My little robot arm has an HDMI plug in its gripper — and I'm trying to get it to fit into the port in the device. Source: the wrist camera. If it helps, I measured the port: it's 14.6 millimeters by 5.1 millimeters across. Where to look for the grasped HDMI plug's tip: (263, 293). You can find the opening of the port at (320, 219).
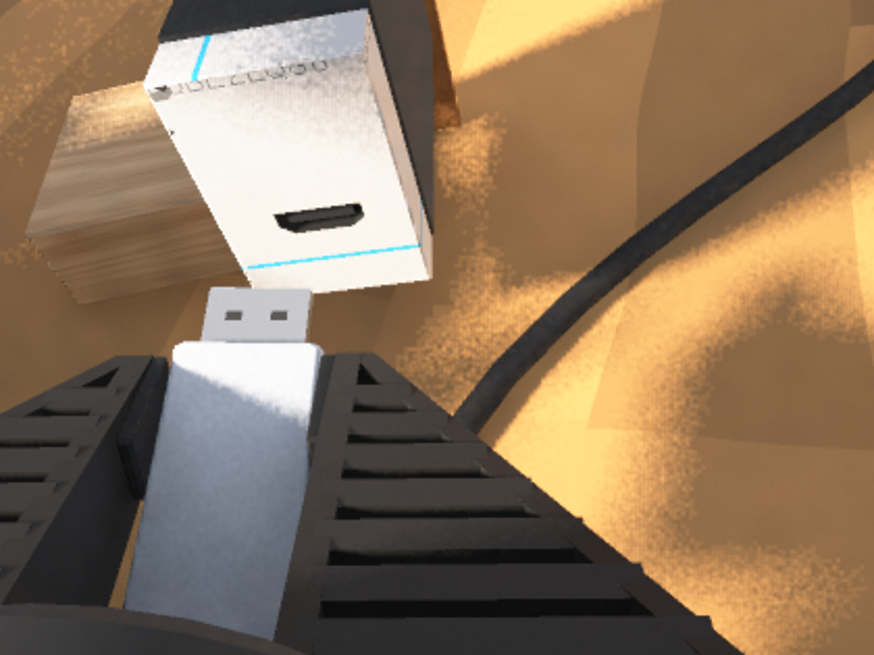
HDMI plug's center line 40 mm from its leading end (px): (218, 612)
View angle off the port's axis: 46.6 degrees
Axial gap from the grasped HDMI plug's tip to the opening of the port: 20.2 mm
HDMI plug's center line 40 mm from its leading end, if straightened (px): (208, 592)
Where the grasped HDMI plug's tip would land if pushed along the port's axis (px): (282, 193)
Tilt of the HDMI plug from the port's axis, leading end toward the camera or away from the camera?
Toward
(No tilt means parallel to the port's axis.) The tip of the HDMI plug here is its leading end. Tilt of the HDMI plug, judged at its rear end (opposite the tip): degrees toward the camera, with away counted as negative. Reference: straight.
-13.5°
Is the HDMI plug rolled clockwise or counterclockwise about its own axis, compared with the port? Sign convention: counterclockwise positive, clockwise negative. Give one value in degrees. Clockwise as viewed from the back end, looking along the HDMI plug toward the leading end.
-9.7
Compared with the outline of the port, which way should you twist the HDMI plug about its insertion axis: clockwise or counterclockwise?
Twist it counterclockwise.
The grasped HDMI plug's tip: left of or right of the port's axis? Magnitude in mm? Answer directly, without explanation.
Left, 6.6 mm
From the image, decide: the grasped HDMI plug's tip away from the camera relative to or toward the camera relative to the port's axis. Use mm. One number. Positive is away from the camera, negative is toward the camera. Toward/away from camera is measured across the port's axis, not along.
-4.5
